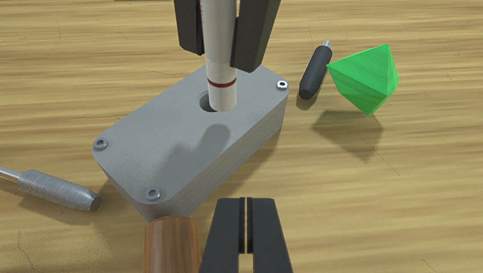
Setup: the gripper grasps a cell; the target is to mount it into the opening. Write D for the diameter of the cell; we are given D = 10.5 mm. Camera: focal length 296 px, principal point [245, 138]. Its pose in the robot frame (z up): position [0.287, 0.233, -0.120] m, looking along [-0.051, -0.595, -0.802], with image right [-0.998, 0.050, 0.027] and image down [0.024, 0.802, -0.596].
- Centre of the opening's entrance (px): [212, 100]
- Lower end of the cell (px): [223, 103]
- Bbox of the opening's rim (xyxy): [199, 91, 225, 110]
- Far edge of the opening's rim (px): [211, 91]
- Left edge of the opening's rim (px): [198, 101]
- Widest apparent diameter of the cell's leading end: 26 px
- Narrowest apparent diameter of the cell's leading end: 18 px
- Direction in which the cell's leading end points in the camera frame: [-0.03, 0.64, 0.77]
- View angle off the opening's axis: 44°
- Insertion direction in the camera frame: [-0.03, 0.60, 0.80]
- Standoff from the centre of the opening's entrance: 10.5 mm
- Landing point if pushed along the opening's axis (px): [223, 120]
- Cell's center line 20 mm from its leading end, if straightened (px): [220, 62]
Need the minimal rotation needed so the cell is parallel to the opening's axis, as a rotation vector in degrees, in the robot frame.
[-3, 0, 0]
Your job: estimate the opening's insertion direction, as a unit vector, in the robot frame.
[0.00, 0.00, -1.00]
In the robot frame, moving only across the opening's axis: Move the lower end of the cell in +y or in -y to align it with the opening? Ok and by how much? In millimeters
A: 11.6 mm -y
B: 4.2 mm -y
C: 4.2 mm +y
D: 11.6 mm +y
A
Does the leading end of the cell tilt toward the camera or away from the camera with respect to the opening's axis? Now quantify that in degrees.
Toward, 3°
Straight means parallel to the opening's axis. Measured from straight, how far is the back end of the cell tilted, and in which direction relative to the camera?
3°, away from the camera
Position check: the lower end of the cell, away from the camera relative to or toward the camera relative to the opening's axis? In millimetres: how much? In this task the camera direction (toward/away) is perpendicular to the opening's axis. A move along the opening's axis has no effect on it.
Toward, 11.8 mm
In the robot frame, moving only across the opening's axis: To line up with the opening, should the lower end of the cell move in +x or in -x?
+x
